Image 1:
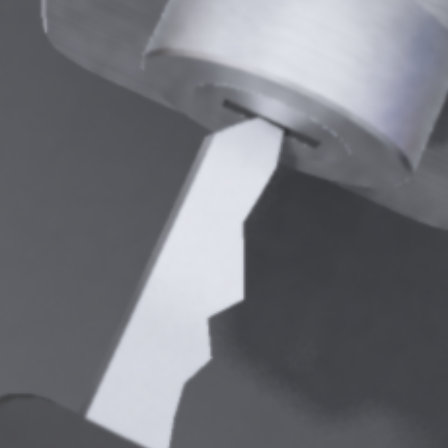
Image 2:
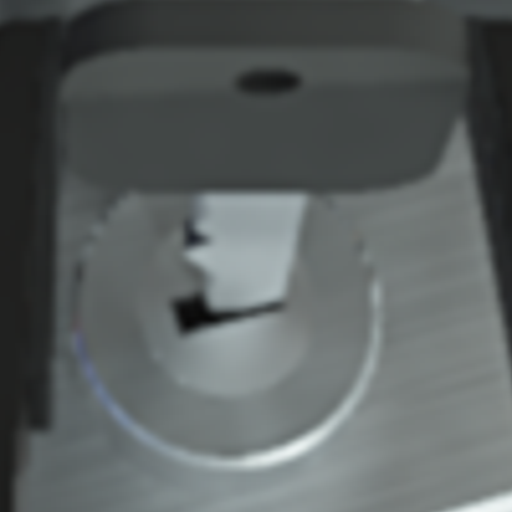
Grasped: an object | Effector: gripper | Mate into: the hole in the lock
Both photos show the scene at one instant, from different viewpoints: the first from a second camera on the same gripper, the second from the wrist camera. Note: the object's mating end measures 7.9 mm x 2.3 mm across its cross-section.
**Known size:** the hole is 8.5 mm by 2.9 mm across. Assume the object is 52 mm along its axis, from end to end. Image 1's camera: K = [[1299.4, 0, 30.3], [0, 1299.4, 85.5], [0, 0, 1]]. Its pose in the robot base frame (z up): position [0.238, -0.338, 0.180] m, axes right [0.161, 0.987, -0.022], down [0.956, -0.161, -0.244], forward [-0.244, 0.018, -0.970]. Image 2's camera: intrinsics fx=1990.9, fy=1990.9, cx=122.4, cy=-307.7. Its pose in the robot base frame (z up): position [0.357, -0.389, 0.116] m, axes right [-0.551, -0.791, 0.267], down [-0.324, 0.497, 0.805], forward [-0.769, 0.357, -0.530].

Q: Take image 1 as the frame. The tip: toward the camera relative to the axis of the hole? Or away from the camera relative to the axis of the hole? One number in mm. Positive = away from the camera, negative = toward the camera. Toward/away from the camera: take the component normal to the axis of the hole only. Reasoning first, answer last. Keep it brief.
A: Image 1: tip at (265, 125), hole at (270, 123)
Image 2: tip at (228, 295), hole at (226, 304)
Let g be the gap along the axis, d the offset away from image 1's camera, and s the offset to the right in image 1
s ≈ -0.3 mm
In image 1 it looks 0.3 mm out along the axis: 0.97 g + 0.26 d = 0.3
In image 2 it looks 0.7 mm out along the axis: 0.29 g + 0.84 d - 0.47 s = 0.7
Solving: g = 0.1 mm, d = 0.6 mm
Answer: +0.6

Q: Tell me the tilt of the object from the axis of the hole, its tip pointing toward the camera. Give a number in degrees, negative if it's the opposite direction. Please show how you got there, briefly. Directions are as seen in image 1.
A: Tip at (265, 125)
20 mm back along its center line: (166, 346)
If it were straight, that would be at (166, 346)
The difference has a component of 0.0 px toward the camera
At about 0.99 px/mm, that's 0.0 / 0.99 = 0.0 mm
Its back end leans asin(0.0 / 20) = 0° that way
Answer: 0

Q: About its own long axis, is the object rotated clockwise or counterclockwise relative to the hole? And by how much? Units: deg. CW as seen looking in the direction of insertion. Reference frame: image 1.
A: Clockwise, 15°
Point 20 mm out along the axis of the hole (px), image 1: (171, 345)
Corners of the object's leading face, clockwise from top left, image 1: (248, 120), (259, 117), (283, 130), (272, 133)
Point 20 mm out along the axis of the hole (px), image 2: (240, 219)
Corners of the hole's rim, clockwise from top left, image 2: (169, 300), (273, 271), (284, 308), (179, 337)
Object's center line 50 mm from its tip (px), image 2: (269, 32)
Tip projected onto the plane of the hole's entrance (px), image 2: (227, 295)
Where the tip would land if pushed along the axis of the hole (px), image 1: (266, 123)

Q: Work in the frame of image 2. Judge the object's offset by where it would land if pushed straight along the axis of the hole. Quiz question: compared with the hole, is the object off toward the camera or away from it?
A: Away from it
